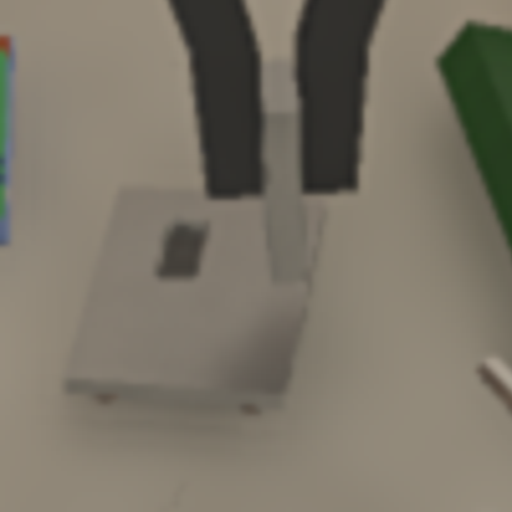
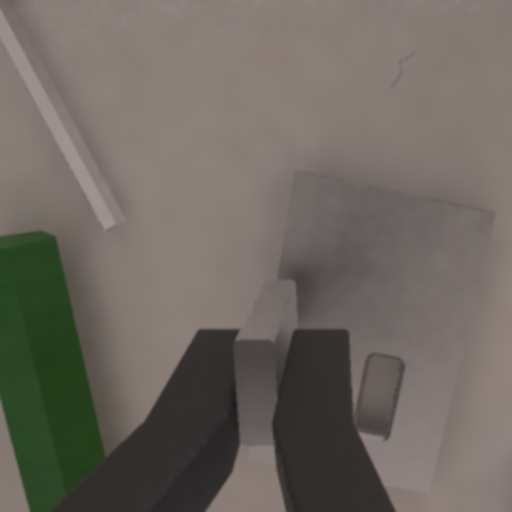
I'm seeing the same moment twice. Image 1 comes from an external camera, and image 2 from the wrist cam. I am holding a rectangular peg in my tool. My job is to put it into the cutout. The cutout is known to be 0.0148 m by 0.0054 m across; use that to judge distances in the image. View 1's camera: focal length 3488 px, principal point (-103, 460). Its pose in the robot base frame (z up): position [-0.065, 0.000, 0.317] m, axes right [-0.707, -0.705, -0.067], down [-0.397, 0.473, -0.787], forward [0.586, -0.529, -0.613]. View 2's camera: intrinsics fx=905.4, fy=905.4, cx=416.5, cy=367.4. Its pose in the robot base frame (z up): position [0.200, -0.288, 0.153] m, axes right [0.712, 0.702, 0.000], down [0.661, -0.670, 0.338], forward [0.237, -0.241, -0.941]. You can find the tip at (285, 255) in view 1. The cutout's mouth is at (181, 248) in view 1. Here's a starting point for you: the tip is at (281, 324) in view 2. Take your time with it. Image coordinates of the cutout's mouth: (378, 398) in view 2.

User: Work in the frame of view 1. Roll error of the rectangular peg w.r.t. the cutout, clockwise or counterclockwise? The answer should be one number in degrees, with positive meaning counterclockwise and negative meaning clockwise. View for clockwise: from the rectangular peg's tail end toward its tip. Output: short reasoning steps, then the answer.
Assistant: Across its tip, its midline runs from (268, 257) to (302, 254)
Matched to the cutout, that would run from (268, 255) to (302, 256)
So it's rolled about 12° counterclockwise
So: 12

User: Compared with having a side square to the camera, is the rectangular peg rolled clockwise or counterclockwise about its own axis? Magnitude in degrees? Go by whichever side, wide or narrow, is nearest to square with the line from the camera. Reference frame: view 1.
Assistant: Counterclockwise, 3°

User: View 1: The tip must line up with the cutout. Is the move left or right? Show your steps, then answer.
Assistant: Tip at (285, 255), cutout at (181, 248)
Gap along the axis ≈ 9.0 mm
Pushed straight in, it lands at (285, 304)
Its miss has a component of 103.1 px right
Scale that way ≈ 6.52 px/mm
Offset = 103.1 / 6.52 = 15.8 mm
So: Left

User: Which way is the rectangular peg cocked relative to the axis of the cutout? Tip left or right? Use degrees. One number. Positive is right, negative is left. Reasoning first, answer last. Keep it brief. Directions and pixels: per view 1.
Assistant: Tip at (285, 255)
30 mm back along its center line: (278, 86)
If it were straight, that would be at (285, 86)
The difference has a component of 7.5 px left
At about 6.92 px/mm, that's 7.5 / 6.92 = 1.1 mm
Its tail end leans asin(1.1 / 30) = 2° that way, so its tip points right
So: 2

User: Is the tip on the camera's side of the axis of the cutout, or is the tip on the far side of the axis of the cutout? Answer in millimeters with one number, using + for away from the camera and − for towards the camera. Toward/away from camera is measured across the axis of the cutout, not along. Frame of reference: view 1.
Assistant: -15.3

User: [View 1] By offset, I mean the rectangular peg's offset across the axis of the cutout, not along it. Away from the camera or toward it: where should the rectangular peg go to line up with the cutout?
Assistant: Away from it
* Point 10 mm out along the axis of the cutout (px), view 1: (180, 195)
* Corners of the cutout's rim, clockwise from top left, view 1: (171, 221), (205, 223), (191, 277), (157, 274)
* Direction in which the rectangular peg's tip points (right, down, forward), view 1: [0.10, 0.79, 0.61]
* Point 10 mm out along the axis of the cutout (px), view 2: (375, 420)
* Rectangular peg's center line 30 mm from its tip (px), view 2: (256, 393)
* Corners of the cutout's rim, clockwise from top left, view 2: (370, 356), (401, 362), (384, 439), (355, 433)
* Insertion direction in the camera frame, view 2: [0.00, -0.34, 0.94]
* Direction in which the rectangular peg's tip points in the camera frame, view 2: [-0.04, -0.34, 0.94]
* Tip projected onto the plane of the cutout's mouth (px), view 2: (288, 308)

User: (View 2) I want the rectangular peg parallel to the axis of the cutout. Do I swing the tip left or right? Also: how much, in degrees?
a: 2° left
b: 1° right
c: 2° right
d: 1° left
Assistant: c

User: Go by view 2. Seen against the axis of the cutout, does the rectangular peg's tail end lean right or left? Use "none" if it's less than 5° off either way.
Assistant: none
